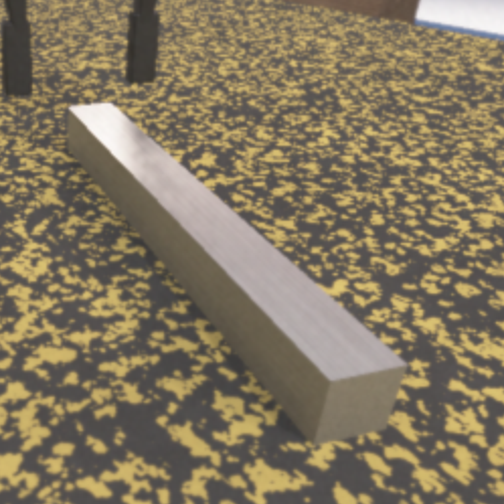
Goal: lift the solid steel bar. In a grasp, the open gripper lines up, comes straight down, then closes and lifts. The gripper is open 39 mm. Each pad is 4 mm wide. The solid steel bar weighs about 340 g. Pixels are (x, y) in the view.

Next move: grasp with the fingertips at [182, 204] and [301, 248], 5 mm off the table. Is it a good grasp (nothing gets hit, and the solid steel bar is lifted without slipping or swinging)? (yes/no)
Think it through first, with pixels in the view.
Way in: a finger hits the solid steel bar at [164, 160].
Answer: no
